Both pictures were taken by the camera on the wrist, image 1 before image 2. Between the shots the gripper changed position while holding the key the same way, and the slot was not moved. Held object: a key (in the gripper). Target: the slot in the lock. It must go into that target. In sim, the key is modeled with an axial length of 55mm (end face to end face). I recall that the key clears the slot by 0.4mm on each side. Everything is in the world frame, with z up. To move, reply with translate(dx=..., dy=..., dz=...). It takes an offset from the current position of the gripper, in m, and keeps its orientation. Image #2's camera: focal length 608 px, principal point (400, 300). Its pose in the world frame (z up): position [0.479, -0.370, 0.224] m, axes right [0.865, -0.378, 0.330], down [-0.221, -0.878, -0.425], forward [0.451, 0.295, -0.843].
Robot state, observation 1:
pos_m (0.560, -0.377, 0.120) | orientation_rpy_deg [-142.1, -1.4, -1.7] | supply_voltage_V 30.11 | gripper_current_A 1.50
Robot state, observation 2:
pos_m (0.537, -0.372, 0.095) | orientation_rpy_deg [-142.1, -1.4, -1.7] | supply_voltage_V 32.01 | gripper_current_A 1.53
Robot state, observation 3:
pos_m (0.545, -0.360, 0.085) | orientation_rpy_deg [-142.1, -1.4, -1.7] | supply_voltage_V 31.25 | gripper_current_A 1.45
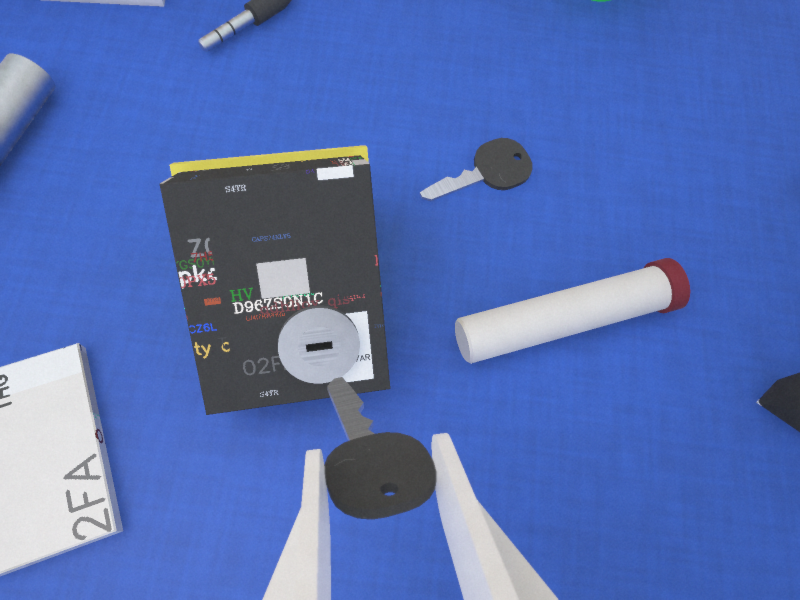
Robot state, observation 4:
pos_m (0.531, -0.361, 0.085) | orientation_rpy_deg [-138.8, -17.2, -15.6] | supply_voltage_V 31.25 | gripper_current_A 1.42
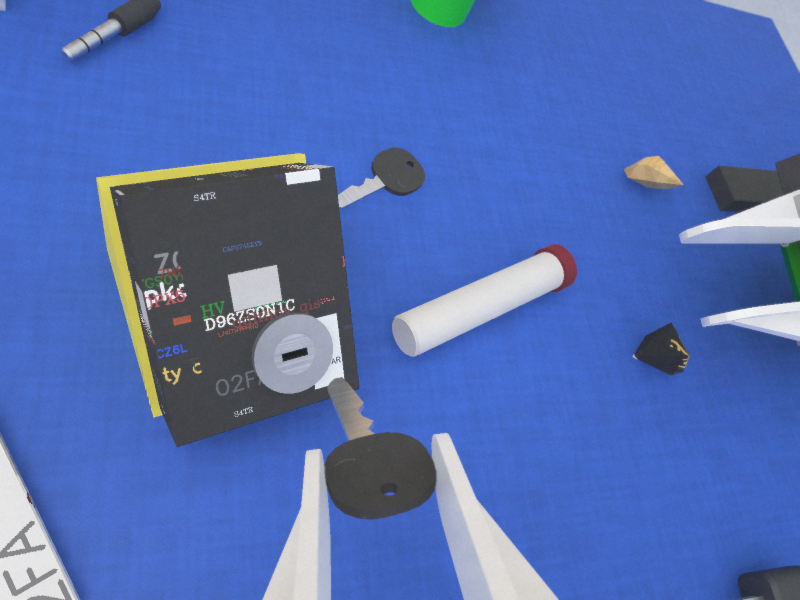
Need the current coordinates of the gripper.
(0.531, -0.361, 0.085)

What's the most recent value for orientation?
[-138.8, -17.2, -15.6]

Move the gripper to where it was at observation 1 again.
translate(dx=0.029, dy=-0.016, dz=0.035)
